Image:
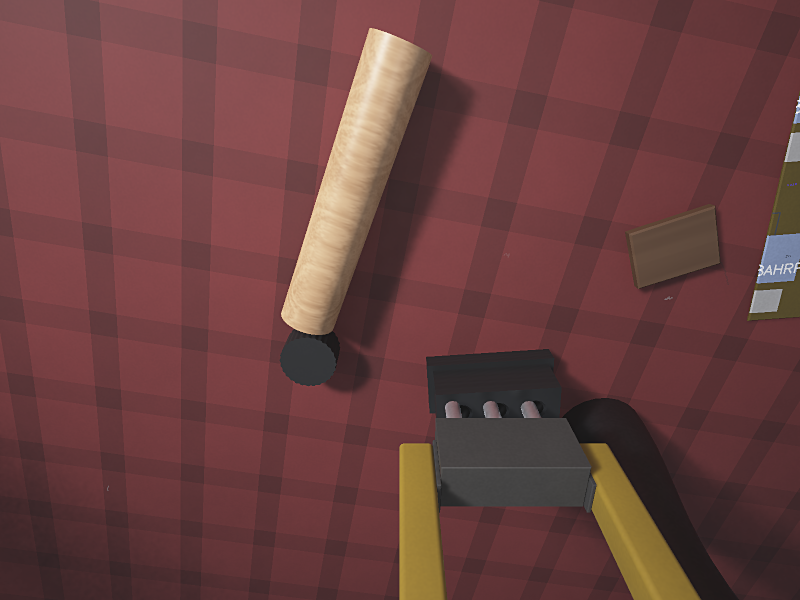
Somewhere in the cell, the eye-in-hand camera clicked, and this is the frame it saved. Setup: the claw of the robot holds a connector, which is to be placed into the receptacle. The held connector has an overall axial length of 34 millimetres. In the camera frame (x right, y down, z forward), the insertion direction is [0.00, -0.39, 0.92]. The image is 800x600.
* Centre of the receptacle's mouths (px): [498, 412]
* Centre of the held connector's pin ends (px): [490, 407]
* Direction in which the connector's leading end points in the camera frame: [0.00, -0.39, 0.92]
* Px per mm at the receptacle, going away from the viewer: 2.5
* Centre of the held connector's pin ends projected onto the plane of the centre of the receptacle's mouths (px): [488, 400]

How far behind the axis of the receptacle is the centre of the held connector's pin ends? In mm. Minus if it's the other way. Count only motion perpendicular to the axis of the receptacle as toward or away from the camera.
-5.2

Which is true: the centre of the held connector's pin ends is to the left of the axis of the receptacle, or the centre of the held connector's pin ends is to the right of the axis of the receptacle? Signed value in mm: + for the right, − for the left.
-2.0

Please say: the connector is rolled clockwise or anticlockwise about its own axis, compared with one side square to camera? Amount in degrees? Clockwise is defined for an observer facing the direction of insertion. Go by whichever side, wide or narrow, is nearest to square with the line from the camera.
Clockwise, 18 degrees

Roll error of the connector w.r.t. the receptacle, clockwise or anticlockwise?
Clockwise

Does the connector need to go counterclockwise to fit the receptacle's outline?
Yes
